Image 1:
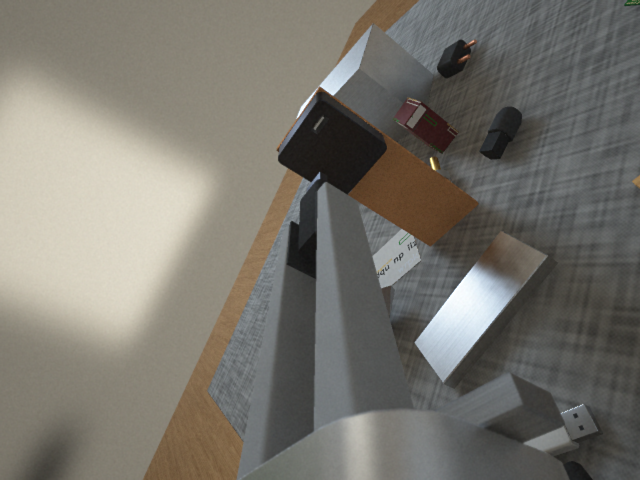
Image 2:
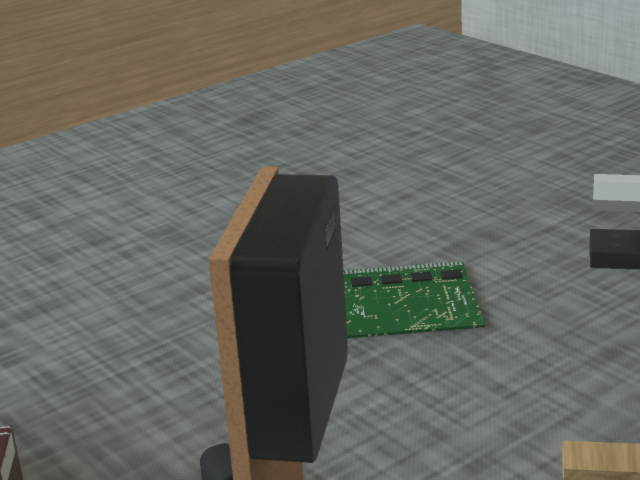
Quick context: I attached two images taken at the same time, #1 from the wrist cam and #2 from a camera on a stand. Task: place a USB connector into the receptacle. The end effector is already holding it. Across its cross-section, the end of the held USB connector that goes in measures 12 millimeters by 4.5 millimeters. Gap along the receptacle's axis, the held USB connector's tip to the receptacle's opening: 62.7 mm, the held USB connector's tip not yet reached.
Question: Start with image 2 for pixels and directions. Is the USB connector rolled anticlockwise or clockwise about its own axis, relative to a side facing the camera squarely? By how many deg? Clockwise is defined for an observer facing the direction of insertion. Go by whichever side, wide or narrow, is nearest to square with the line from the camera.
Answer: Anticlockwise, 27°

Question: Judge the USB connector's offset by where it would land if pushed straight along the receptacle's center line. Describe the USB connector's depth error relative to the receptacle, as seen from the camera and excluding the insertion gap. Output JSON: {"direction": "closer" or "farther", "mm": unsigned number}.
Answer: {"direction": "closer", "mm": 4}
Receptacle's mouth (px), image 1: [319, 124]
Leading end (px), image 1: [316, 182]
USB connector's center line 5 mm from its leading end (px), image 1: [317, 187]
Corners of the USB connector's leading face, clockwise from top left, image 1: [320, 171], [327, 175], [313, 192], [306, 188]
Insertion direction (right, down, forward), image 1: [-0.01, -0.62, 0.78]
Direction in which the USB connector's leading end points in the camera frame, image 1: [-0.01, -0.62, 0.78]
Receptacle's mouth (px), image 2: [330, 228]
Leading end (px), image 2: [590, 248]
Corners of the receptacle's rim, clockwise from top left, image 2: [334, 208], [335, 226], [326, 248], [325, 230]
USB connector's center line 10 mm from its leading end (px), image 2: [633, 249]
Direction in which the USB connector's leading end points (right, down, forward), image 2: [-0.98, -0.03, 0.19]
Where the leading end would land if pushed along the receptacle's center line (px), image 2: [326, 240]
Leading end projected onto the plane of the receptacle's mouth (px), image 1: [316, 132]

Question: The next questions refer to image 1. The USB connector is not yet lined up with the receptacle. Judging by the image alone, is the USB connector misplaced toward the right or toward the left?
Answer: Toward the left

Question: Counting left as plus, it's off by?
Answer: 3 mm
